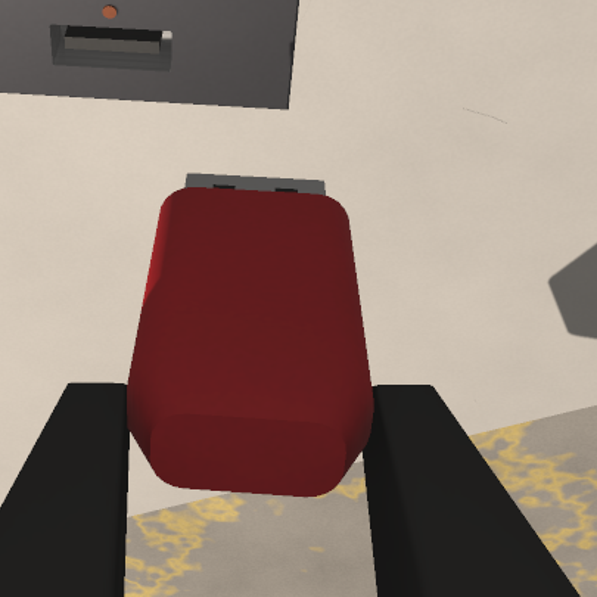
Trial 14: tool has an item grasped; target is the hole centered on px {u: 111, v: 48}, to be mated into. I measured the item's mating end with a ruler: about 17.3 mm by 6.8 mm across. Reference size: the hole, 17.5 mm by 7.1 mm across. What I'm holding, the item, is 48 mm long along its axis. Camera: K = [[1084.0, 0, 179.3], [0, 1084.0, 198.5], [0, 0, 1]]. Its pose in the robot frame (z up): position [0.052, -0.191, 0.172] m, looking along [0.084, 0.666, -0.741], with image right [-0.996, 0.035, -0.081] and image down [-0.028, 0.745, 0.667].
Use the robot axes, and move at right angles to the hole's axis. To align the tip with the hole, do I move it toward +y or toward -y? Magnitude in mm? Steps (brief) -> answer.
Move to the right ≈ -21.9 mm, along [-0.99, 0.14, 0.00]
Move away from the viewer ≈ -0.8 mm, along [0.14, 0.99, 0.00]
y: -21.9 × 0.14 + -0.8 × 0.99 = -3.9 mm
Final answer: 3.9 mm -y
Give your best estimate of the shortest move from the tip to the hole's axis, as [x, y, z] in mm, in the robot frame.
[21.5, -3.9, 0.0]
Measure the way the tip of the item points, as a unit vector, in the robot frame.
[0.01, 0.25, -0.97]
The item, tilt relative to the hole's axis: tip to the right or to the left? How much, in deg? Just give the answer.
1 deg right
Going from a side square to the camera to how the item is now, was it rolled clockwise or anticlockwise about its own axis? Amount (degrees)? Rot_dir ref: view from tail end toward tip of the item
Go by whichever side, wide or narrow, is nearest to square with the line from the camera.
2 deg clockwise
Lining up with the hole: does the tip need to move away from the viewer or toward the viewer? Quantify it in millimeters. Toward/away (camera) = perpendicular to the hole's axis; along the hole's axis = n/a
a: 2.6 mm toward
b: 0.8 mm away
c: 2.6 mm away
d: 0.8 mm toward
d
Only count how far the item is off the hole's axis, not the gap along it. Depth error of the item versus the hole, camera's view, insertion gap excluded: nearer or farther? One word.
farther
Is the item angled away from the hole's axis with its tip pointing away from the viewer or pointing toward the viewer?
away
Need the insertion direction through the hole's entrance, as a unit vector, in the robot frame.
[0.00, 0.00, -1.00]
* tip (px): (253, 199)
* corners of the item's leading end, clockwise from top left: (186, 171), (324, 179), (319, 227), (185, 219)
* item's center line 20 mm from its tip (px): (251, 283)
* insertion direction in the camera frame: [0.08, -0.67, 0.74]
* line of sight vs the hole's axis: 35 deg
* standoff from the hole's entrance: 27.5 mm
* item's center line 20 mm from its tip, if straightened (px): (248, 317)
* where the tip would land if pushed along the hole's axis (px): (259, 73)
